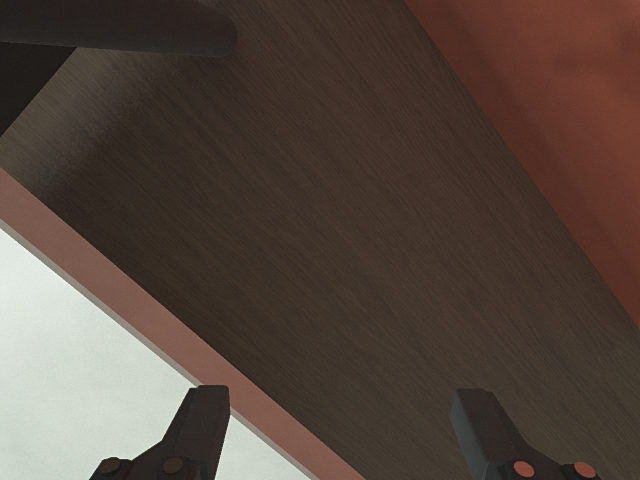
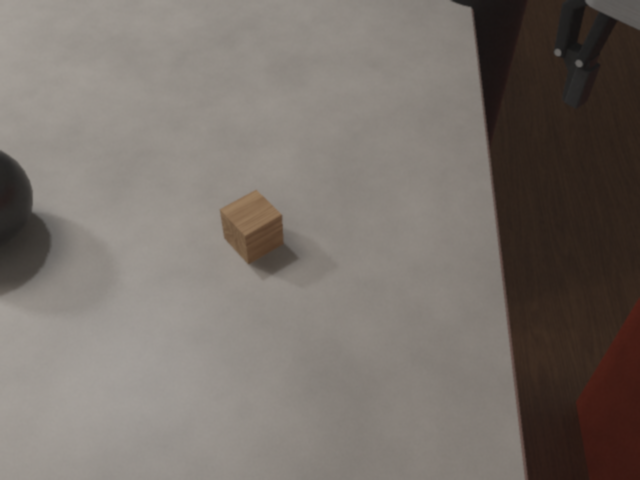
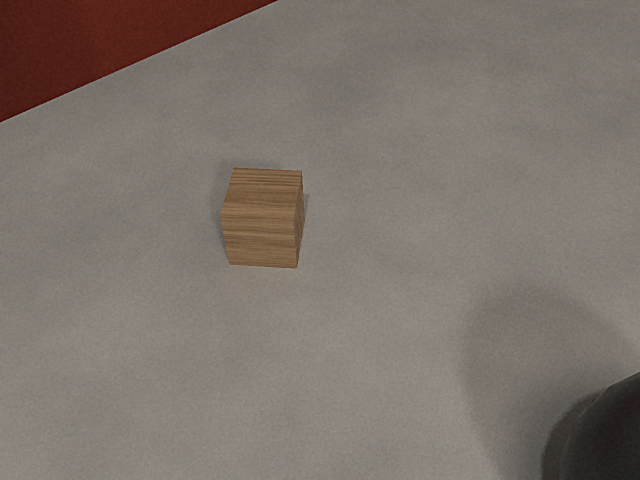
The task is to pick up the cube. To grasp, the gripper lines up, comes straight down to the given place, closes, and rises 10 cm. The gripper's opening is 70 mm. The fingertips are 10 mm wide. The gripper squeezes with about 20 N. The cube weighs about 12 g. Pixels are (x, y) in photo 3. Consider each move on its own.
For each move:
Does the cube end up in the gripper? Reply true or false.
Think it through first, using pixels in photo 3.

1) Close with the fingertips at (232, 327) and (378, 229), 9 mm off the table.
Way in: clear.
Between the pads: nothing. They close 7 mm to the side of it.
Answer: false

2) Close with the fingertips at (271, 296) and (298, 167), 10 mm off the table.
Way in: clear.
The fingers overlap it by 17 mm from their tips.
Width at the pads: 26 mm
Once gripped, the pads press on it head-on.
Weight: about 12 g
Center of mass: (265, 218), 8 mm horizontally from the middle of where it's gripped
The pads can hold that.
Answer: true

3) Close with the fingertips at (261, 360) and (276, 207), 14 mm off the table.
Way in: a finger hits the cube at (260, 183).
Answer: false

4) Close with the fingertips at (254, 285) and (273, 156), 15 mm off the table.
Way in: clear.
The fingers overlap it by 11 mm from their tips.
Width at the pads: 26 mm
Once gripped, the pads press on it head-on.
Weight: about 12 g
Center of mass: (265, 218), 0 mm horizontally from the middle of where it's gripped
The pads can hold that.
Answer: true

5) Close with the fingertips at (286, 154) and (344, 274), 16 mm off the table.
Way in: clear.
The fingers overlap it by 11 mm from their tips.
They meet a corner or a slope.
That's too steep for friction to hold.
Answer: false

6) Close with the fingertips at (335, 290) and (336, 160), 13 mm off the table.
Way in: clear.
Between the pads: nothing. They close 8 mm to the side of it.
Answer: false
